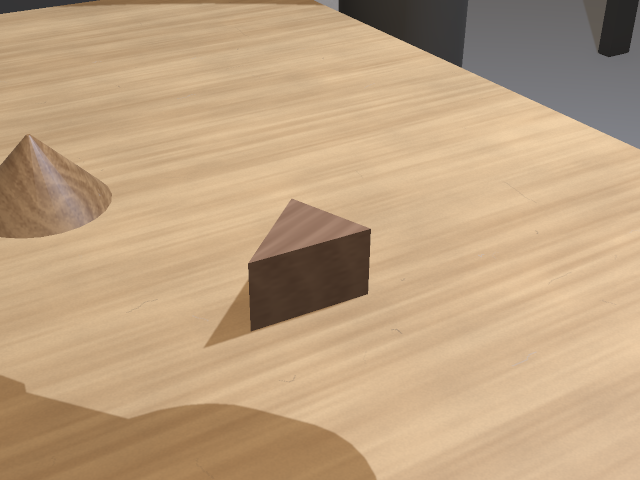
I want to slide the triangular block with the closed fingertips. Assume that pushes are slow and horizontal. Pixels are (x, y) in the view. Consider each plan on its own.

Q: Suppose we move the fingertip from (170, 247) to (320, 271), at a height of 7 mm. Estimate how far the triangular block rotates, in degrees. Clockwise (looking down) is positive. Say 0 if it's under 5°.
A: 60

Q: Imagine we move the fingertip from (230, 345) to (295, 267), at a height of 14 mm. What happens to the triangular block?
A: It slides, and turns clockwise by about 35° (seen from above).

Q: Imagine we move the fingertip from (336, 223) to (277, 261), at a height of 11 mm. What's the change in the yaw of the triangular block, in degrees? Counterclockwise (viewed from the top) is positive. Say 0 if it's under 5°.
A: 53

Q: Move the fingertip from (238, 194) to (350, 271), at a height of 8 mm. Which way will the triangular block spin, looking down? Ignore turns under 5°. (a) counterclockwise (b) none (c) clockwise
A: c

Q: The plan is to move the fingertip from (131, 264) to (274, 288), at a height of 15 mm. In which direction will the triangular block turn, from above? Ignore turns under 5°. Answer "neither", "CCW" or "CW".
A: CCW

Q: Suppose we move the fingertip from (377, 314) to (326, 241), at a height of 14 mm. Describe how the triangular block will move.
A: It slides, and turns counterclockwise by about 45° (seen from above).

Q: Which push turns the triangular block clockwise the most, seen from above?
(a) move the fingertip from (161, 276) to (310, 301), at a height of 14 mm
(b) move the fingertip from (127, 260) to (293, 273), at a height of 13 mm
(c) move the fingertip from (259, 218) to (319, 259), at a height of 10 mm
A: (c)
